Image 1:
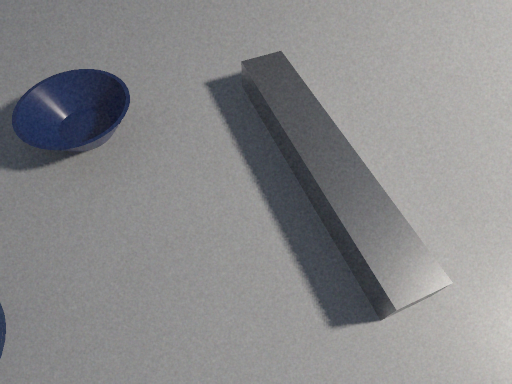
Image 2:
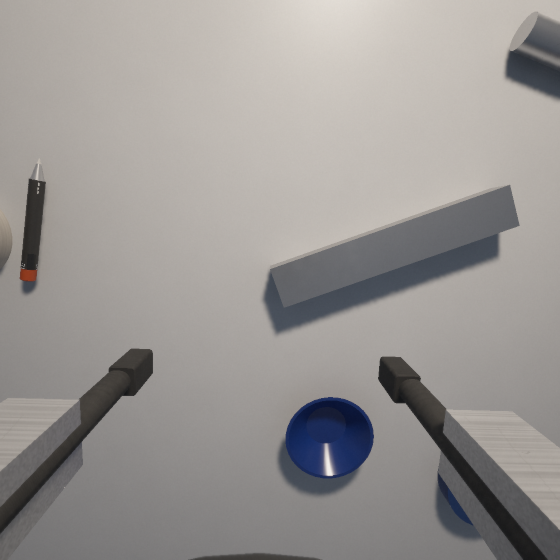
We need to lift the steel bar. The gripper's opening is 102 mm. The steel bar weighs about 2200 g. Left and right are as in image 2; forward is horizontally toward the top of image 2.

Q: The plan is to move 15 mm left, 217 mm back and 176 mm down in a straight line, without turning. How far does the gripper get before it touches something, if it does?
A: All the way
